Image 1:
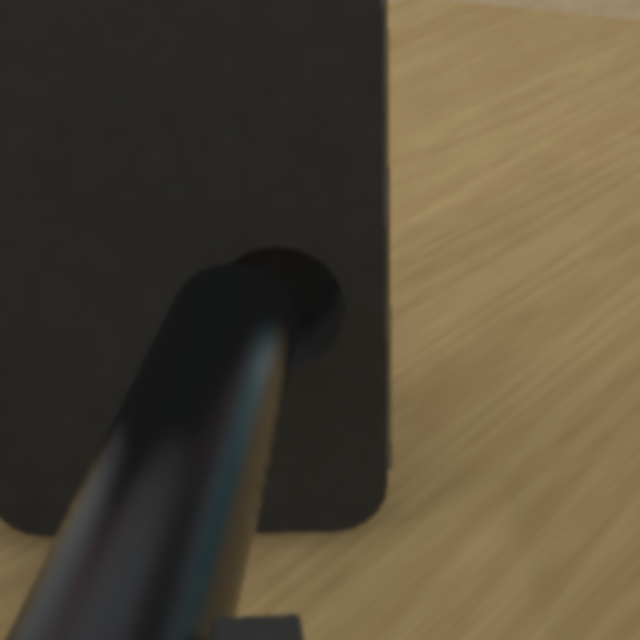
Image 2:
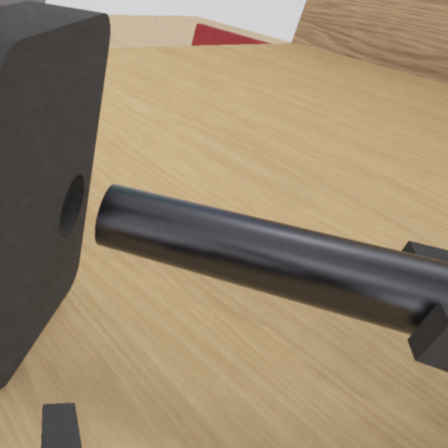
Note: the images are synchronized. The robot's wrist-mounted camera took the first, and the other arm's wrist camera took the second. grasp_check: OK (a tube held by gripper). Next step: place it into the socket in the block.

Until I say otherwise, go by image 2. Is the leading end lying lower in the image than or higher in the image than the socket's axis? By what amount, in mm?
0.5 mm higher
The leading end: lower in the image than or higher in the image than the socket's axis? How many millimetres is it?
0.5 mm higher
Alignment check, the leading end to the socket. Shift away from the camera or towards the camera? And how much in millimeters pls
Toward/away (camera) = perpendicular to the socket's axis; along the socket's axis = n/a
6.5 mm away
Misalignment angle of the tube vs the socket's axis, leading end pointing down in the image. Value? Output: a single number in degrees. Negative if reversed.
1
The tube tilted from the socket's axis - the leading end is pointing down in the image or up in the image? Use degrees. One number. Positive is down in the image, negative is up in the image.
1
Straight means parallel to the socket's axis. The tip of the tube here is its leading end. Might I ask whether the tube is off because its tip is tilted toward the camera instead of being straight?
No
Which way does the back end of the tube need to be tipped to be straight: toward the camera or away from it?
The back end needs to be tipped away from the camera.
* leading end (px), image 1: [233, 325]
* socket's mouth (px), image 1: [277, 309]
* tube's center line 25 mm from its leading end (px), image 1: [205, 406]
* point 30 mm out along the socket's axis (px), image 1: [270, 412]
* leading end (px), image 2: [107, 214]
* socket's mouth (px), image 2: [72, 206]
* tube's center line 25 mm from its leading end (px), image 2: [195, 237]
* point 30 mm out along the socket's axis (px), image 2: [169, 234]
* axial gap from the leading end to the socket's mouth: 12.4 mm
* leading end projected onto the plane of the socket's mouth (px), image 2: [66, 203]
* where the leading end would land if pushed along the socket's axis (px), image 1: [238, 288]
